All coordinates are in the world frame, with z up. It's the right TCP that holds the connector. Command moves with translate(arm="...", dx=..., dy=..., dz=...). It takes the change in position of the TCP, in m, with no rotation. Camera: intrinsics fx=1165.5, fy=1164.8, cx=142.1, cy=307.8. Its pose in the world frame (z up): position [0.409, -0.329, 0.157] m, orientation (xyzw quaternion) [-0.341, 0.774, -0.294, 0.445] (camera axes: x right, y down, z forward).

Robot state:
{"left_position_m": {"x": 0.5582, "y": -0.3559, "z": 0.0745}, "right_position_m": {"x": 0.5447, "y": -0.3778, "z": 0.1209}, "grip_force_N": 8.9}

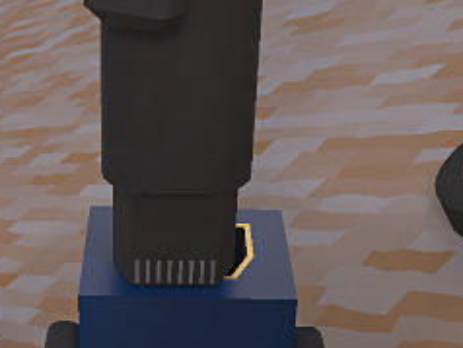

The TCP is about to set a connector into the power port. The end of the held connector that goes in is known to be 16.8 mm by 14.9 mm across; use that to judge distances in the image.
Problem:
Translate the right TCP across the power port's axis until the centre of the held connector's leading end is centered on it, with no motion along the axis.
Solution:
translate(arm="right", dx=0.0030, dy=-0.0034, dz=-0.0010)
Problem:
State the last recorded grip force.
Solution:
8.9 N
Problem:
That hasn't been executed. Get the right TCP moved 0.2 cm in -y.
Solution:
translate(arm="right", dx=0.0000, dy=-0.0020, dz=0.0000)
